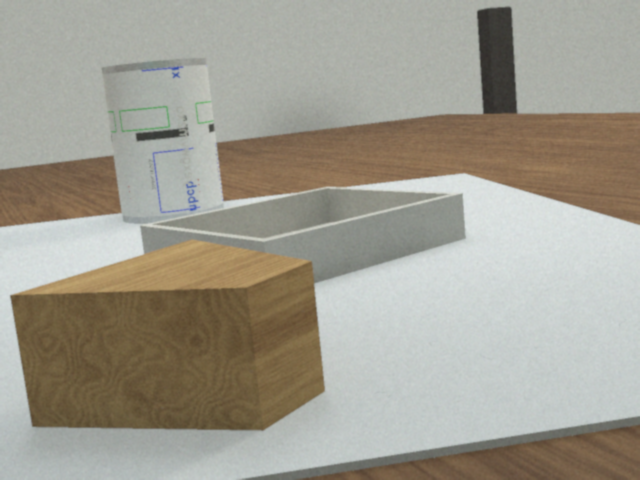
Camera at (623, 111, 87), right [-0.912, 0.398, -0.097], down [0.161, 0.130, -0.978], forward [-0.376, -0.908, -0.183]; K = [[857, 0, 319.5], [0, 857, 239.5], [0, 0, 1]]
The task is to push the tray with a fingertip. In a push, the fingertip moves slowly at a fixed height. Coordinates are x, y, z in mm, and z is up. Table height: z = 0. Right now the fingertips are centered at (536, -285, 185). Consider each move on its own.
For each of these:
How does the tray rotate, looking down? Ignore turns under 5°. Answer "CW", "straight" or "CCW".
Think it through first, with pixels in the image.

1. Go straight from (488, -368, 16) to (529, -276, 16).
Center of mass: (304, 240)
Path: (217, 214) to (189, 248)
Looking along the push, its line passes 52 mm right of the center of mass.
Pushing on the right turns it counterclockwise.
Answer: CCW

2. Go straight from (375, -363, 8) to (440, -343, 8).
Center of mass: (304, 240)
Path: (392, 200) to (310, 219)
Looking along the push, its line passes 44 mm right of the center of mass.
Pushing on the right turns it counterclockwise.
Answer: CCW

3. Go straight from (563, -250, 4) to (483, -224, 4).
Center of mass: (304, 240)
Path: (130, 296) to (325, 274)
Looking along the push, its line passes 68 mm right of the center of mass.
Pushing on the right turns it counterclockwise.
Answer: CCW
